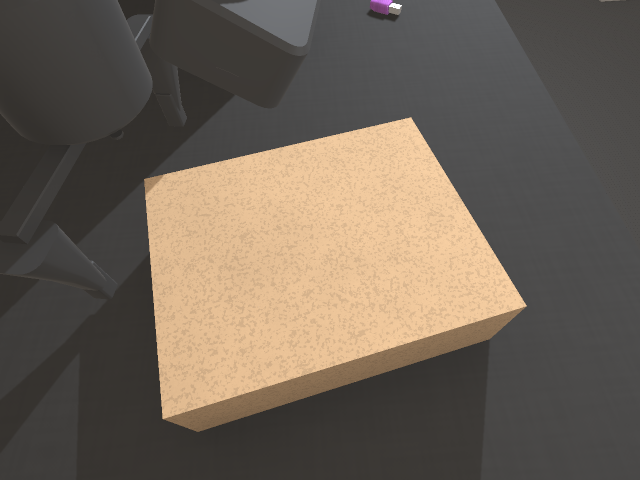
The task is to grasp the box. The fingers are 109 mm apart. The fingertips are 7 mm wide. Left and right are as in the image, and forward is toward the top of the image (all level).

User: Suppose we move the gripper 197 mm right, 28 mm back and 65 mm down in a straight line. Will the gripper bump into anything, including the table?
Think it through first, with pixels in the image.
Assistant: Path of the gripper's tip: (147, 194) to (474, 285)
Height above the table: 73 mm to 7 mm
After 58 mm, a finger hits the box at (230, 326).
Answer: Yes.
